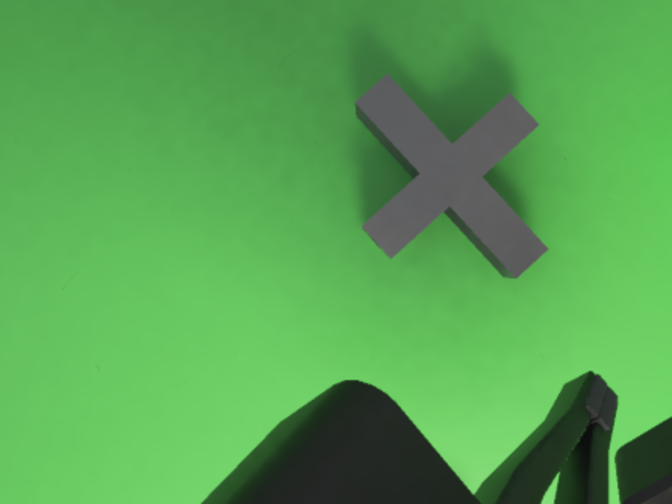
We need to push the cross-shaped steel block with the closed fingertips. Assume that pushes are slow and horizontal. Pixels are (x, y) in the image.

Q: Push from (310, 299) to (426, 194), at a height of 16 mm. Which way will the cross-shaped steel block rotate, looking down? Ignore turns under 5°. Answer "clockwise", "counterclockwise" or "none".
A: none
